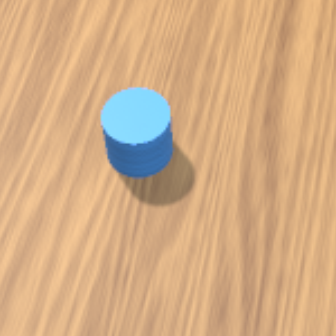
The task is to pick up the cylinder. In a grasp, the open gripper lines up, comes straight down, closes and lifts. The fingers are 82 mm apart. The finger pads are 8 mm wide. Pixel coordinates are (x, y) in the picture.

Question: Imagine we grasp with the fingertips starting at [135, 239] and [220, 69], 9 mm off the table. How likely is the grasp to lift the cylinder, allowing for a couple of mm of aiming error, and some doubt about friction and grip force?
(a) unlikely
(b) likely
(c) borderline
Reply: a
